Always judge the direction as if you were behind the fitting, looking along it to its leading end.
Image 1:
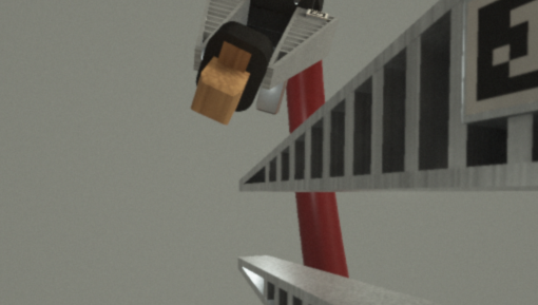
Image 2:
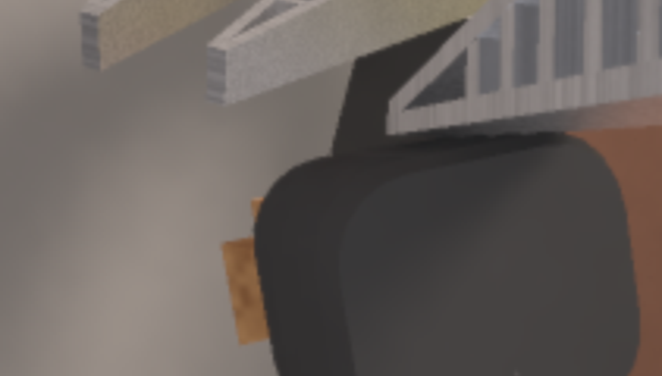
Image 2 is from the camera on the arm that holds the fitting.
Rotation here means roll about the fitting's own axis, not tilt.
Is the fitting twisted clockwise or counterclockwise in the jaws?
Counterclockwise
